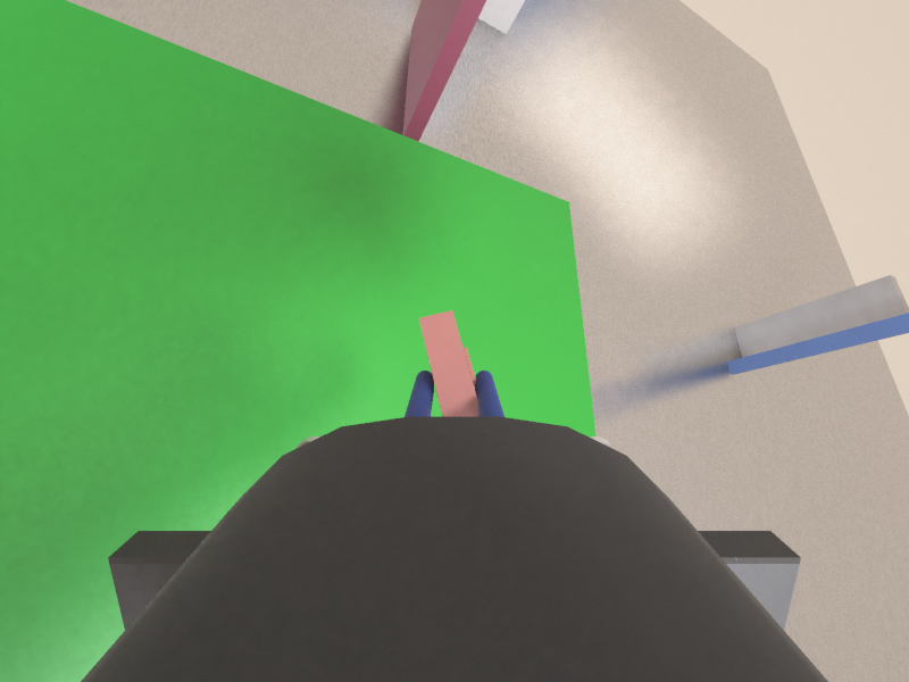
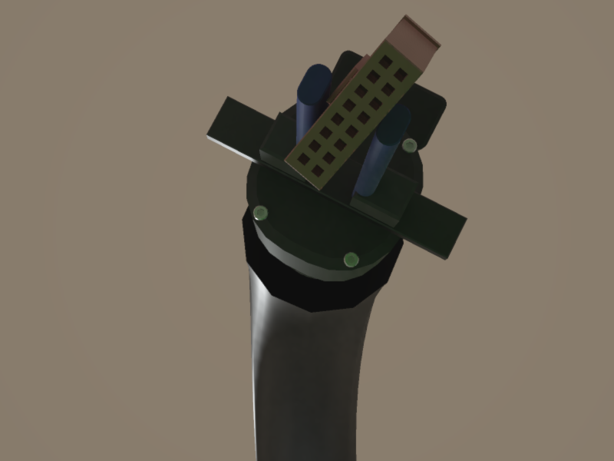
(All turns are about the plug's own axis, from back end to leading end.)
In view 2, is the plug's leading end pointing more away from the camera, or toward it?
Toward
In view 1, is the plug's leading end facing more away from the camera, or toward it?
Away
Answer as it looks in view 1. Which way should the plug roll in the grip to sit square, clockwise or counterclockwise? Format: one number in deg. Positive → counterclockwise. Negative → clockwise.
-14
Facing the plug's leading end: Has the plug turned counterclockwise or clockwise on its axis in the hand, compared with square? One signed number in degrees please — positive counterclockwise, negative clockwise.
-14
